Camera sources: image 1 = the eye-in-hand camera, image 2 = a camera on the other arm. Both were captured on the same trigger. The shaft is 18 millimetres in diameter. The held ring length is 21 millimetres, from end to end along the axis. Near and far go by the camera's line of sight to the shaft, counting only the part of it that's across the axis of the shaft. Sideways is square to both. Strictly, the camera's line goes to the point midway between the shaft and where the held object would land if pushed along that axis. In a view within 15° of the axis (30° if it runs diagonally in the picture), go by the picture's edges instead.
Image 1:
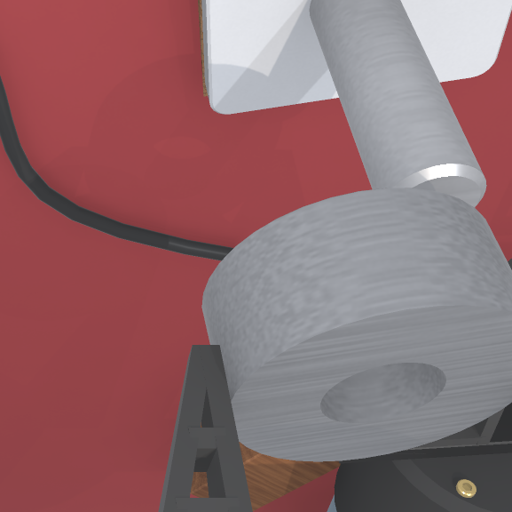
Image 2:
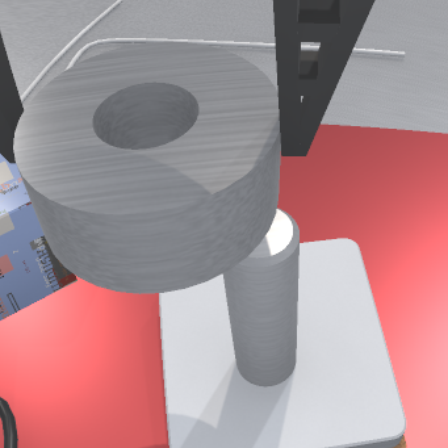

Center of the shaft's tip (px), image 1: [435, 205]
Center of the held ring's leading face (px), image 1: [342, 283]
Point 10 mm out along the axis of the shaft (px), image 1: [454, 249]
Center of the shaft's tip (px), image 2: [258, 230]
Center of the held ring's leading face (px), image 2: [158, 196]
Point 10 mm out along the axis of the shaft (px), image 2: [256, 199]
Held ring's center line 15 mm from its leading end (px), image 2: [149, 140]
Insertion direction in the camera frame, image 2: [-0.02, 0.51, 0.86]
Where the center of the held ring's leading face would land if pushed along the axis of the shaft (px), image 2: [169, 240]
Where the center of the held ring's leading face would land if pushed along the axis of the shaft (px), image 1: [323, 218]

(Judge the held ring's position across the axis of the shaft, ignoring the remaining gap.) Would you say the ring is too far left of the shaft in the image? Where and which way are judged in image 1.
Yes

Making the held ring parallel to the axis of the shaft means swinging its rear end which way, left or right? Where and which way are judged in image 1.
Left

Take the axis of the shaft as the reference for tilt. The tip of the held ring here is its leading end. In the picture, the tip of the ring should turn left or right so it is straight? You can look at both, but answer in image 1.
right

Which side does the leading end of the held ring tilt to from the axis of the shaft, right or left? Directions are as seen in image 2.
Left

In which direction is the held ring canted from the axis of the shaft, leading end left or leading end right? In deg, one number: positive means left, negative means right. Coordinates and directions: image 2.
2
